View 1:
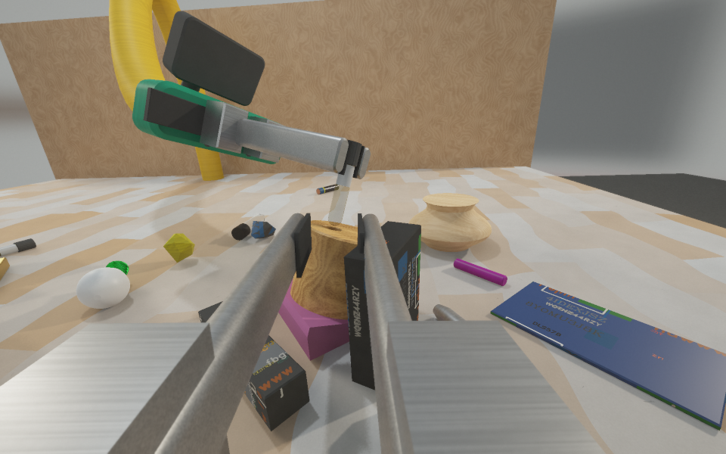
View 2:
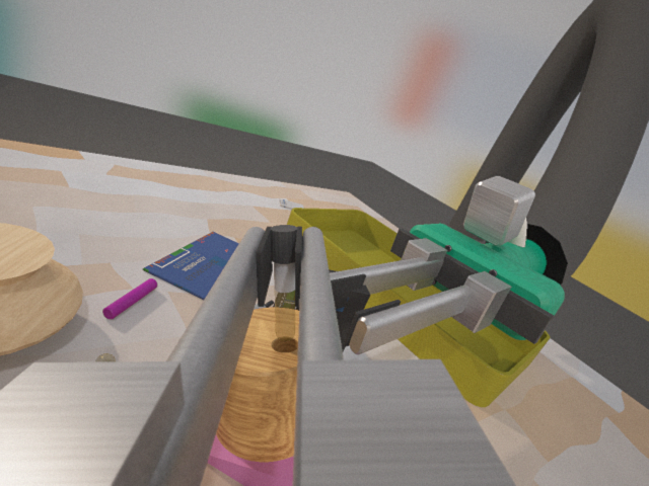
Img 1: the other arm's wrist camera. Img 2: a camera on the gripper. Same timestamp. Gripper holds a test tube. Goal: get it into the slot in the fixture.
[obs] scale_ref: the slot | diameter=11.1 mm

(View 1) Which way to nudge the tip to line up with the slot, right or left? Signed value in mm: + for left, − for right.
0.5
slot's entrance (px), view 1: [332, 228]
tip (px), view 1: [333, 225]
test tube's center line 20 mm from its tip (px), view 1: [341, 191]
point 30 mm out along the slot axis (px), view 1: [344, 176]
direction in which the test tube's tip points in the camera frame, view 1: [-0.24, 0.96, 0.15]
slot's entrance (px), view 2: [285, 344]
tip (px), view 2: [285, 339]
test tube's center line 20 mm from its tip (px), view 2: [284, 296]
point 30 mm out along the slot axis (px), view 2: [284, 277]
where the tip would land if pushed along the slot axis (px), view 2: [285, 343]
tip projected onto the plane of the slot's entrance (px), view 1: [332, 228]
